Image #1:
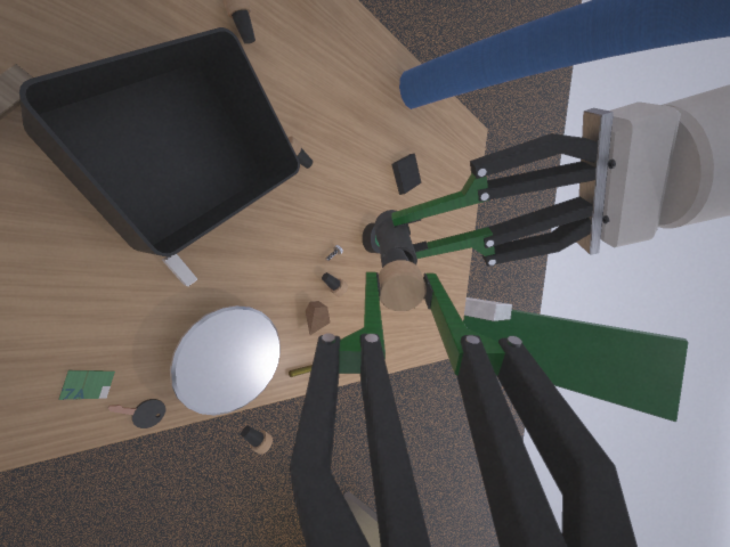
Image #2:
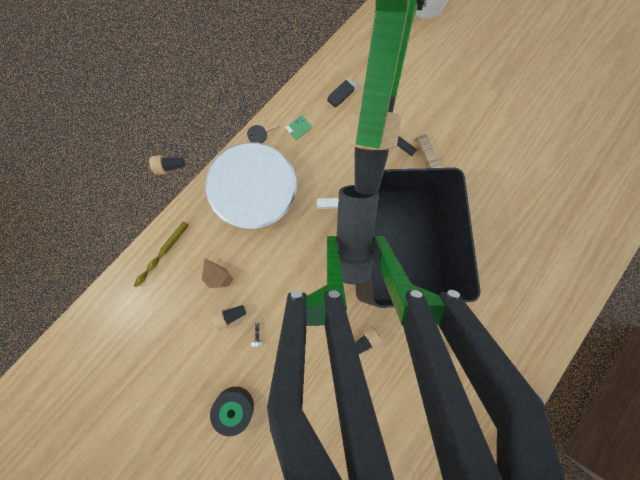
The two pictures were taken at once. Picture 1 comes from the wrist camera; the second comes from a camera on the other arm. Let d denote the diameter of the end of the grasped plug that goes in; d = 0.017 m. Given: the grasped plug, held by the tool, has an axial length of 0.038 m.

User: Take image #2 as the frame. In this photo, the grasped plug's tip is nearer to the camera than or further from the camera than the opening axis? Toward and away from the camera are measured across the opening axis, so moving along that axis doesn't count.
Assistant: Further
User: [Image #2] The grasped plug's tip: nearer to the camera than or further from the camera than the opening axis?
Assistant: Further
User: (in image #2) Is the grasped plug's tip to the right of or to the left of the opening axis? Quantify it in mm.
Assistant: 4.0 mm right
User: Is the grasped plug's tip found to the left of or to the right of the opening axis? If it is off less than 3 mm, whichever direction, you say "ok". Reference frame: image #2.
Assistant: Right
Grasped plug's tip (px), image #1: (394, 257)
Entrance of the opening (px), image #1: (399, 262)
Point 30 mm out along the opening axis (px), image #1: (405, 291)
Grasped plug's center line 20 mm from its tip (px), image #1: (398, 274)
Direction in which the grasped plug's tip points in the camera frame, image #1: [-0.01, -0.52, 0.85]
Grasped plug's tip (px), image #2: (366, 189)
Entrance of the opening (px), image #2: (358, 191)
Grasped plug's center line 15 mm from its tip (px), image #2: (369, 162)
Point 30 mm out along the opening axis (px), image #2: (364, 133)
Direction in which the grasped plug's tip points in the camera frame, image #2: [-0.02, 0.84, 0.54]
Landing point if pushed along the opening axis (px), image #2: (366, 190)
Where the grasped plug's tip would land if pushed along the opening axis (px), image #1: (394, 257)
